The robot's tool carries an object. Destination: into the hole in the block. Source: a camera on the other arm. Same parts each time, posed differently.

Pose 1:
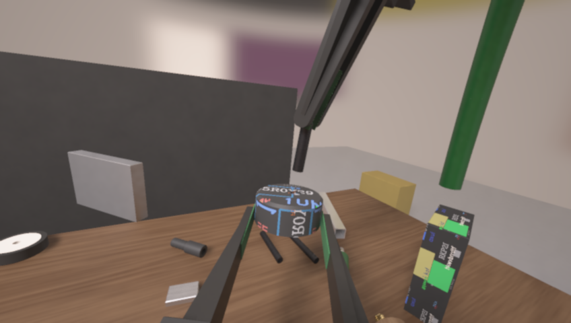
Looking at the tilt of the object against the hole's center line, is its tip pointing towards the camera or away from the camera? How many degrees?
Away, 3.1 degrees
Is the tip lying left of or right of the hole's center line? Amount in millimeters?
Left, 0.2 mm
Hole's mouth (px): (295, 192)
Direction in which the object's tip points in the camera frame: [-0.17, 0.95, 0.25]

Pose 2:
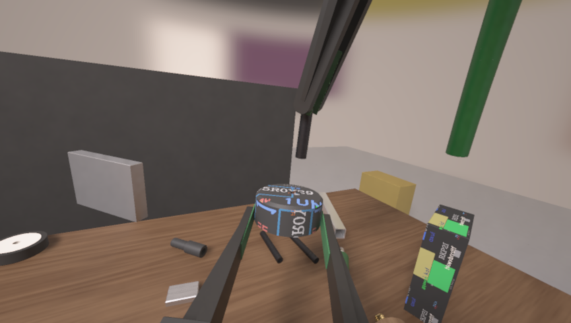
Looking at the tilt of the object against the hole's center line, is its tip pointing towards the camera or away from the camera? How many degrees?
Away, 3.8 degrees
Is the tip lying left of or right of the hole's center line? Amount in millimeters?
Right, 1.0 mm
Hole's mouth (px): (295, 192)
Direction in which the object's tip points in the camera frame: [-0.11, 0.96, 0.26]

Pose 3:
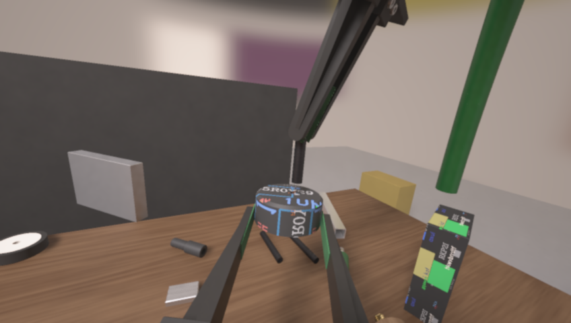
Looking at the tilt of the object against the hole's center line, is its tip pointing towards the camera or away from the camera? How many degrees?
0.0 degrees
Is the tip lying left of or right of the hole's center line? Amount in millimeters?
0.0 mm
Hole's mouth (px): (295, 192)
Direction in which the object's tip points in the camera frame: [-0.08, 0.98, 0.20]

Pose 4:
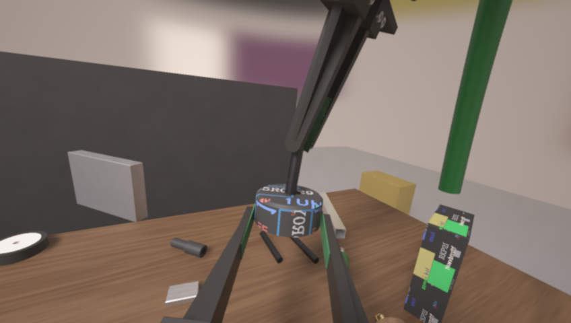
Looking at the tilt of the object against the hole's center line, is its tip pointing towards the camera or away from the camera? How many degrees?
Towards, 8.3 degrees
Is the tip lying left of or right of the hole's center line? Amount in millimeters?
Left, 3.9 mm
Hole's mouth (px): (295, 192)
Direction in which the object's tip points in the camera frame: [-0.17, 0.98, 0.06]

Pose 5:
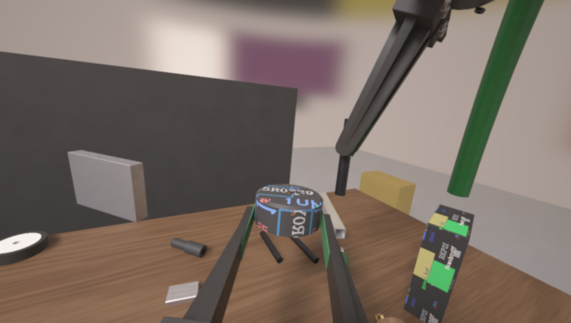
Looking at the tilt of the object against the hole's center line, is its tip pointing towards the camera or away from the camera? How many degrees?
0.0 degrees
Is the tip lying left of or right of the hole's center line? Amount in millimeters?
Right, 31.8 mm
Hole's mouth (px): (295, 192)
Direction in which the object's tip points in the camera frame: [-0.08, 0.98, 0.20]

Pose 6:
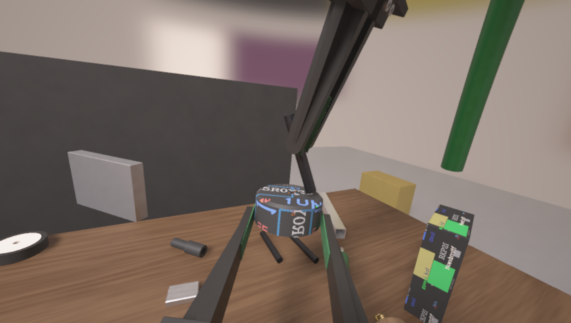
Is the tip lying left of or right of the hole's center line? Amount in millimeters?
Right, 10.8 mm
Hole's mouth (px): (295, 192)
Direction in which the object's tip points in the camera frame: [0.28, 0.95, 0.15]

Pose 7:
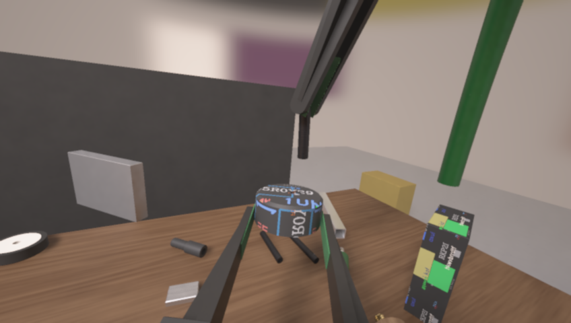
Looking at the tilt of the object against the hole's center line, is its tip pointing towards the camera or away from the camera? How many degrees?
Away, 7.6 degrees
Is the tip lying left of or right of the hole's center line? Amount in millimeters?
Right, 2.5 mm
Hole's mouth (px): (295, 192)
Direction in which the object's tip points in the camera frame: [-0.02, 0.95, 0.32]

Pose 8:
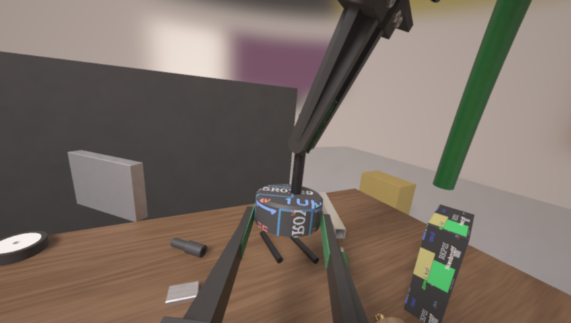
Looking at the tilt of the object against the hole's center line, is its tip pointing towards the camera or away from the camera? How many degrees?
Away, 3.1 degrees
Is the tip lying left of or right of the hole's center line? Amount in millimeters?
0.0 mm
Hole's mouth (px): (295, 192)
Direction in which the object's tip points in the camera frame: [-0.09, 0.96, 0.25]
